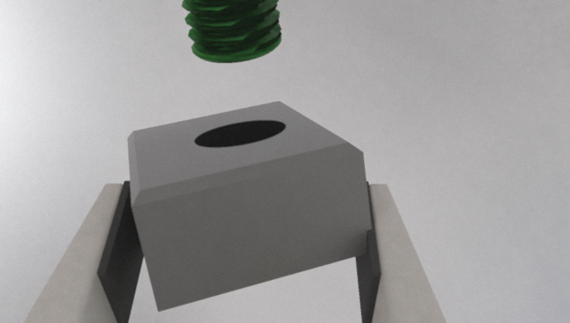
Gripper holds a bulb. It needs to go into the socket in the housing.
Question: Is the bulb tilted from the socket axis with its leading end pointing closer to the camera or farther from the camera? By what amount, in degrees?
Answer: farther, 15.8°
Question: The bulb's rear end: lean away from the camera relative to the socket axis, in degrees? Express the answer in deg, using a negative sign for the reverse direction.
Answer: -15.8
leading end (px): (237, 45)
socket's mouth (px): (240, 132)
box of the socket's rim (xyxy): [194, 120, 285, 147]
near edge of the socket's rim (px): (241, 145)
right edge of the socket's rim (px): (285, 125)
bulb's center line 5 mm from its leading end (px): (232, 13)
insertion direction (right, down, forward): [0.15, 0.94, 0.31]
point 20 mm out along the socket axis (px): (216, 1)
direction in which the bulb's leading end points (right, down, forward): [0.10, 0.83, 0.55]
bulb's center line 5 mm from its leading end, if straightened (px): (231, 11)
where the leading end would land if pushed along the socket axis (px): (252, 130)
